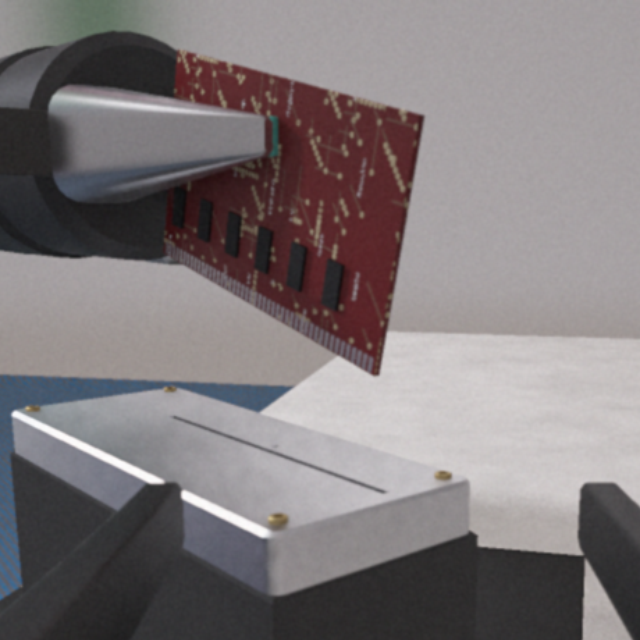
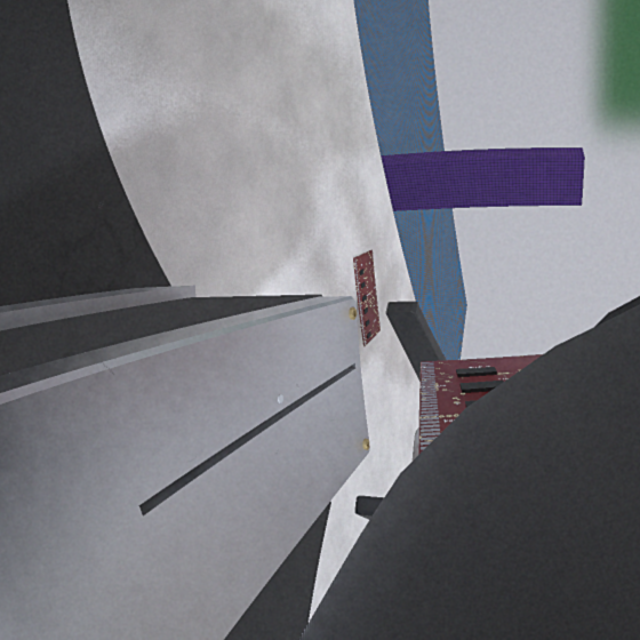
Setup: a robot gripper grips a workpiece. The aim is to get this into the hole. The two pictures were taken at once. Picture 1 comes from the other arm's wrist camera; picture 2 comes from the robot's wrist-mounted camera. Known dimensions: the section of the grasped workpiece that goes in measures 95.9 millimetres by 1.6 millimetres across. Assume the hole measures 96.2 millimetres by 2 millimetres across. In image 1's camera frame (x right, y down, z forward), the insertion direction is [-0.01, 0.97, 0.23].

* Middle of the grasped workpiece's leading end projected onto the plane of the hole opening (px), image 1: (260, 443)
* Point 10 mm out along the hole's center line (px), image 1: (261, 410)
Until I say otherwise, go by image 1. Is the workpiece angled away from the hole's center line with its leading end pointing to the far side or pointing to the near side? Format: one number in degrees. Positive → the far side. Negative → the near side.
11
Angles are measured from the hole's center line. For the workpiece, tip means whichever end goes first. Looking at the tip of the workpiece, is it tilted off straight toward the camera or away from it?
Away
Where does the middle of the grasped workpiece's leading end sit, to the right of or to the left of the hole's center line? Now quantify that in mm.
0.5 mm left
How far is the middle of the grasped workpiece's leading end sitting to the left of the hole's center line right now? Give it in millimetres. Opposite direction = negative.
0.5
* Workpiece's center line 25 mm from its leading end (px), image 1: (267, 208)
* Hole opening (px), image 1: (262, 448)
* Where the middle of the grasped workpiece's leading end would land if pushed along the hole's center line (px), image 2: (270, 410)
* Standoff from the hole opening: 35.9 mm
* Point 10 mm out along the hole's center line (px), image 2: (317, 416)
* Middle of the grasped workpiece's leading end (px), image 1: (256, 306)
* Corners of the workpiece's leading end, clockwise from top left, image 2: (420, 363), (420, 368), (421, 566), (419, 556)
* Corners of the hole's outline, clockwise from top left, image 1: (171, 417), (177, 416), (383, 489), (376, 491)
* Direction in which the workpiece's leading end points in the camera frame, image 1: [-0.16, 0.91, 0.39]
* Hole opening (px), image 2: (282, 413)
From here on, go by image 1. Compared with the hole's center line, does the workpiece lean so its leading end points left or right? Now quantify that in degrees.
8° left
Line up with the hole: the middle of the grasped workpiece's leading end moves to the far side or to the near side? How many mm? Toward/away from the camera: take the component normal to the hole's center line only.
5.1 mm to the near side
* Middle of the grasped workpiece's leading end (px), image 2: (419, 419)
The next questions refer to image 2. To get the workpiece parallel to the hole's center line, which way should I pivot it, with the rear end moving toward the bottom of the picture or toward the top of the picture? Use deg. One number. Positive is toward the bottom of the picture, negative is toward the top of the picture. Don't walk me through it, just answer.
5
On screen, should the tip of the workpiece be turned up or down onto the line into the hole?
up
